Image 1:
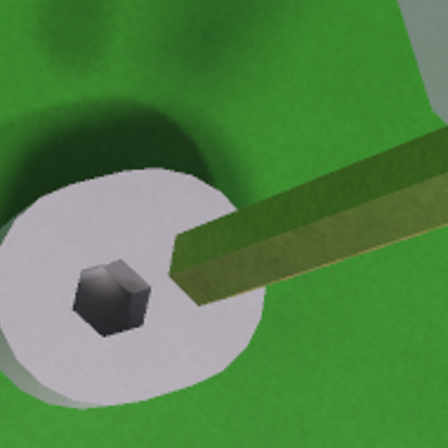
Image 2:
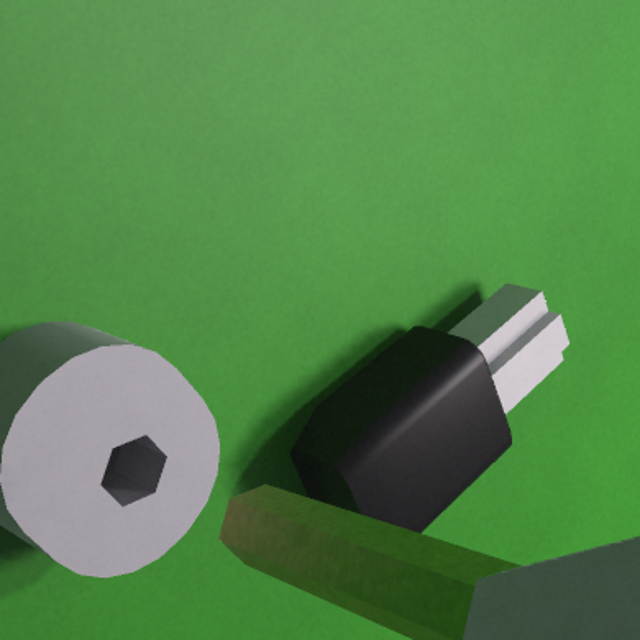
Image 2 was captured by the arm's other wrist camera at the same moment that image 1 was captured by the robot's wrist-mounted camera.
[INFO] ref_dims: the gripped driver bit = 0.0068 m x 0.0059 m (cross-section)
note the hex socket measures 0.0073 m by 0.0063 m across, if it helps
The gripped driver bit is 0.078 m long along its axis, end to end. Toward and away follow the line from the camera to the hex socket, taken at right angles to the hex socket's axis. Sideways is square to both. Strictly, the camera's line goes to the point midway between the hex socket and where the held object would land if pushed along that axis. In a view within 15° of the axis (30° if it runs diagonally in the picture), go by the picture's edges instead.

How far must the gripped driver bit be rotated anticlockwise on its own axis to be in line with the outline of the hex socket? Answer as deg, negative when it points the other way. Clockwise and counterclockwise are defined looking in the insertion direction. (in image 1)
0
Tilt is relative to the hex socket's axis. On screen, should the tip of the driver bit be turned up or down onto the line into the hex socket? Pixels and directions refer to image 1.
up
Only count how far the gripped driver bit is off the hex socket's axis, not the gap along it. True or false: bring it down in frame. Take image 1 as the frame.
True
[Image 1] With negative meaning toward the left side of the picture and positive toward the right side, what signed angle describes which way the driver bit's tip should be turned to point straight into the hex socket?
+13°
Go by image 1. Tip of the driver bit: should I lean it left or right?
Right.
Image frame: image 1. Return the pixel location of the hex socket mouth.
(112, 298)
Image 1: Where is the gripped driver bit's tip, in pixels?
(203, 266)
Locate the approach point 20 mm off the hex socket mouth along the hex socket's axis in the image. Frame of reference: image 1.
(165, 278)
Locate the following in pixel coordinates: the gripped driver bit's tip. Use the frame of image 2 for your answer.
(253, 523)
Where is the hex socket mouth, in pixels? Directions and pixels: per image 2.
(134, 470)
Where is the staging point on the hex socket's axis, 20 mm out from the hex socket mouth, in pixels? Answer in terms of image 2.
(252, 531)
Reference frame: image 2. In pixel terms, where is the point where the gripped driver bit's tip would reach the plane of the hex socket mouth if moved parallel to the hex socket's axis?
(118, 455)
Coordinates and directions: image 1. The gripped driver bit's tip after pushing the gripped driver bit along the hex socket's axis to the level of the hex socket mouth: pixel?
(140, 289)
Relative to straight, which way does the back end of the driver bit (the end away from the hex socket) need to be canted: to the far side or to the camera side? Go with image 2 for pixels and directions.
Far side
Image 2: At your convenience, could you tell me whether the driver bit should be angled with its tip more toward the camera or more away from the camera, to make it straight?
Toward
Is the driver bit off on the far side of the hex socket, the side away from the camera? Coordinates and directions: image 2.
No
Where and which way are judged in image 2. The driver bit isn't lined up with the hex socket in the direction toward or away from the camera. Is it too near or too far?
Too near
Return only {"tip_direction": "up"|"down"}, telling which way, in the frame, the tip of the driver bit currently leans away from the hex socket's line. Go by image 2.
{"tip_direction": "down"}
